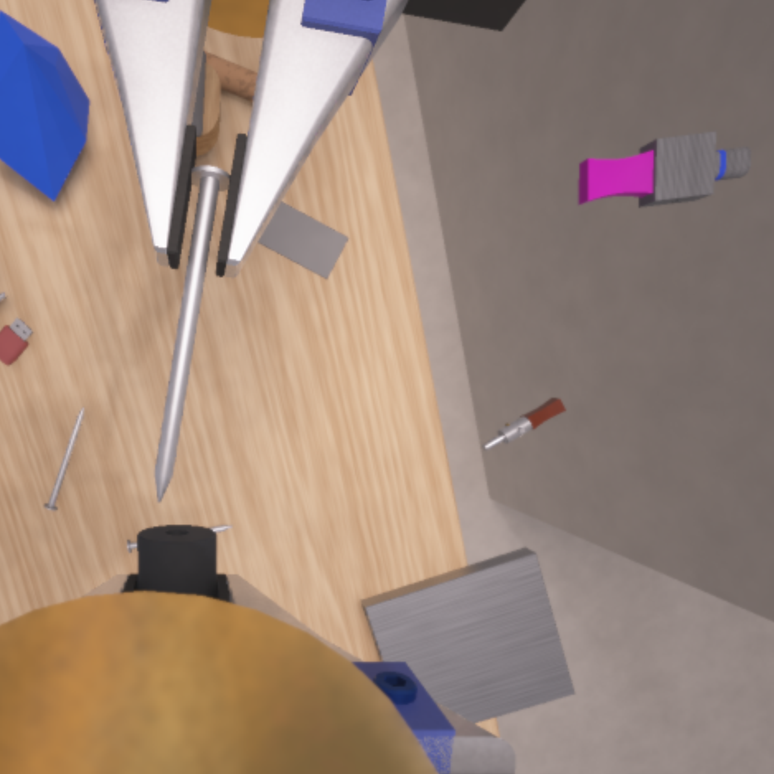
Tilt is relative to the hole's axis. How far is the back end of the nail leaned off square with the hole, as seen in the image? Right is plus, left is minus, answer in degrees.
9°

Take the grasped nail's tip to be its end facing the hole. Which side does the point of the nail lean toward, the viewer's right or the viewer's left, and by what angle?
The viewer's left, 9°

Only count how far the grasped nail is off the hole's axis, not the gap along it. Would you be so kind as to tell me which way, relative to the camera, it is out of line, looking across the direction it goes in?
Away from the camera

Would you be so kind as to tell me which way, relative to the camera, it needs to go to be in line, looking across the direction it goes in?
Toward the camera

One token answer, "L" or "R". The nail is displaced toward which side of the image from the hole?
L

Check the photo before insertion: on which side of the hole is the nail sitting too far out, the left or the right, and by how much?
The left, 4.3 mm

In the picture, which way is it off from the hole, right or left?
left
